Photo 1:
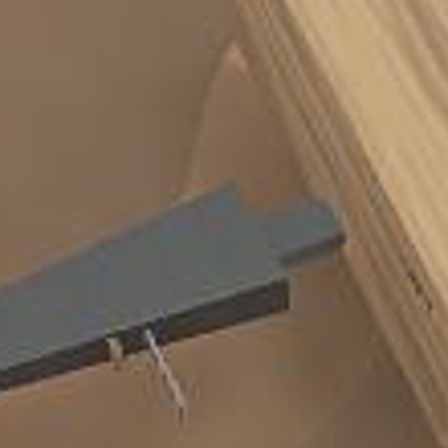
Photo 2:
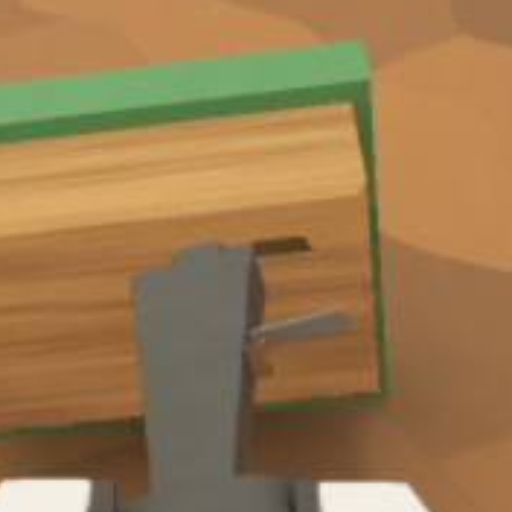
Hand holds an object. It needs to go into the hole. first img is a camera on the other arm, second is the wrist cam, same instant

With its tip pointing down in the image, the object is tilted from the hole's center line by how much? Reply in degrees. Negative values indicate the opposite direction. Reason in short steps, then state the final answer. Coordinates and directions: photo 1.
Tip at (334, 217)
30 mm back along its center line: (70, 315)
If it were straight, that would be at (70, 315)
The difference has a component of 0.0 px up in the image
At about 9.67 px/mm, that's 0.0 / 9.67 = 0.0 mm
Its rear end leans asin(0.0 / 30) = 0° that way
=> 0
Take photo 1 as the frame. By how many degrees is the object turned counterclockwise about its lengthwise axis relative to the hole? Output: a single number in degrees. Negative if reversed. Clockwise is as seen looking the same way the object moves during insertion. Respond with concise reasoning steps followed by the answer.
Across its tip, its midline runs from (323, 198) to (345, 236)
Matched to the hole, that would run from (323, 195) to (345, 239)
So it's rolled about 10° counterclockwise
=> 10
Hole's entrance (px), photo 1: (418, 286)
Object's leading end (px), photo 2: (198, 249)
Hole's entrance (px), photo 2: (278, 247)
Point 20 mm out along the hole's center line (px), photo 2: (286, 331)
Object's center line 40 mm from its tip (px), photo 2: (197, 444)
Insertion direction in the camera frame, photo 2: [0.02, -0.60, 0.80]
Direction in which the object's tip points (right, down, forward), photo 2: [0.02, -0.60, 0.80]
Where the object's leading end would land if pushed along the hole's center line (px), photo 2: (198, 226)
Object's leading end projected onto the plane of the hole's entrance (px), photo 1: (384, 198)
